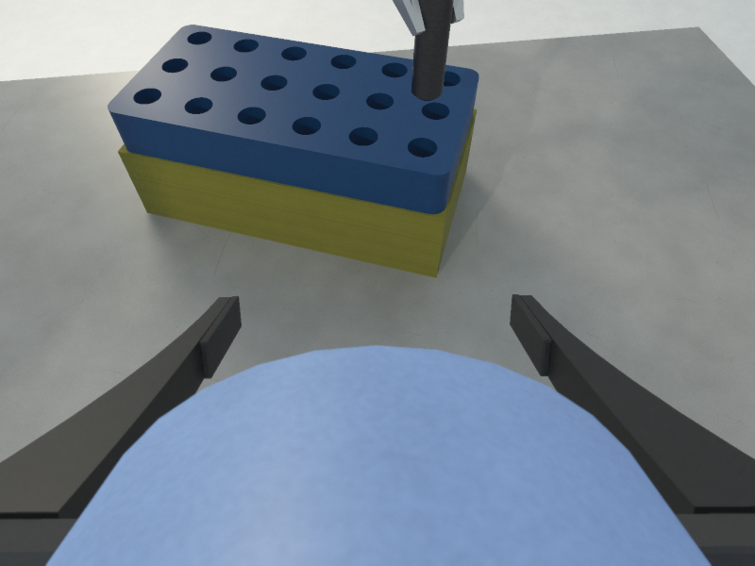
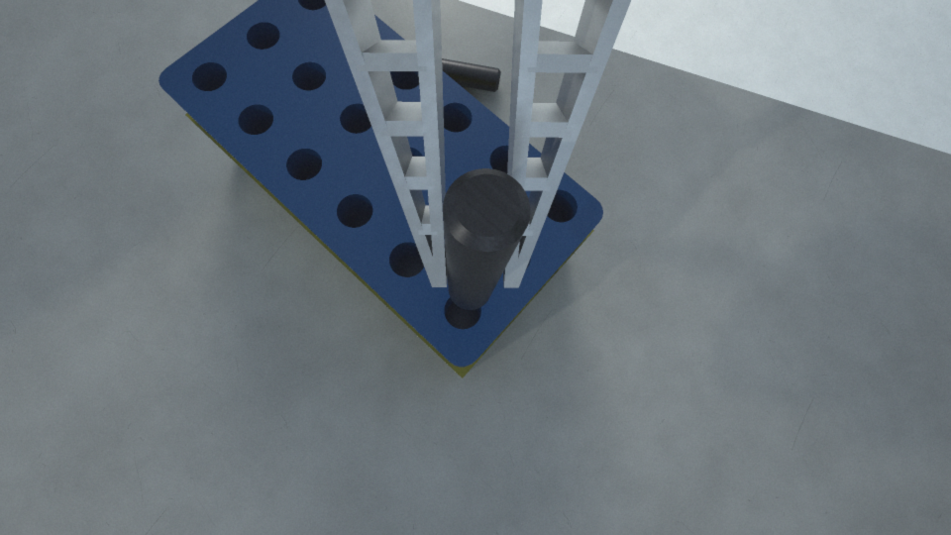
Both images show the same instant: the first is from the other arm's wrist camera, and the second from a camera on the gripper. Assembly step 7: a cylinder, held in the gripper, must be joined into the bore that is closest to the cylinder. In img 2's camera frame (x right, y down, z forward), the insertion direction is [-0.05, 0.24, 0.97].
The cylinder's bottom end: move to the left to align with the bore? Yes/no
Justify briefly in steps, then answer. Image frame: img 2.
Lower end at (469, 289), bore at (462, 310)
Gap along the axis ≈ 29.8 mm
Pushed straight in, it lands at (467, 302)
Its miss has a component of 4.4 px to the right
Scale that way ≈ 2.36 px/mm
Offset = 4.4 / 2.36 = 1.9 mm
=> Yes
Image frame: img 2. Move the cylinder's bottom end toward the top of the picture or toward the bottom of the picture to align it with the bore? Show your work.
Lower end at (469, 289), bore at (462, 310)
Gap along the axis ≈ 29.8 mm
Pushed straight in, it lands at (467, 302)
Its miss has a component of 7.9 px toward the top of the picture
Scale that way ≈ 2.34 px/mm
Offset = 7.9 / 2.34 = 3.4 mm
=> Down
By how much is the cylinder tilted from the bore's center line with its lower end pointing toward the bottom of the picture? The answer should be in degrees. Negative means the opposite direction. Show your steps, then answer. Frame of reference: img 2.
Lower end at (469, 289)
50 mm back along its center line: (477, 253)
If it were straight, that would be at (477, 250)
The difference has a component of 2.7 px toward the bottom of the picture
At about 3.98 px/mm, that's 2.7 / 3.98 = 0.7 mm
Its tail end leans asin(0.7 / 50) = 1° that way, so its lower end points toward the top of the picture
=> -1
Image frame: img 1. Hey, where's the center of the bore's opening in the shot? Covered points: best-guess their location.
(422, 147)
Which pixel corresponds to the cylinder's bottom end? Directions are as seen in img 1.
(426, 93)
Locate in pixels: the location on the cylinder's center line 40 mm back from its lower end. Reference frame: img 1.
(434, 13)
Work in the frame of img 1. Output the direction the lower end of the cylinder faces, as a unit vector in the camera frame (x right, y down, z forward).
[-0.01, 0.59, 0.81]
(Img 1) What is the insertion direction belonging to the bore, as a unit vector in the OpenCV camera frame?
[0.00, 0.59, 0.80]
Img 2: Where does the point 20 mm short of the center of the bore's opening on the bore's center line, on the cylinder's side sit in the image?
(463, 303)
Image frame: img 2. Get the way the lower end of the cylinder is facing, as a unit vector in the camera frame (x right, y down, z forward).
[-0.05, 0.23, 0.97]
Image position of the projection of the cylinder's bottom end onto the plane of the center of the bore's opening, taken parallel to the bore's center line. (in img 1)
(422, 142)
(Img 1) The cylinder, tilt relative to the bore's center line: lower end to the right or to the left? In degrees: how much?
0°
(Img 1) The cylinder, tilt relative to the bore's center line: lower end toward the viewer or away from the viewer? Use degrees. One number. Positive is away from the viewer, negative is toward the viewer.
+1
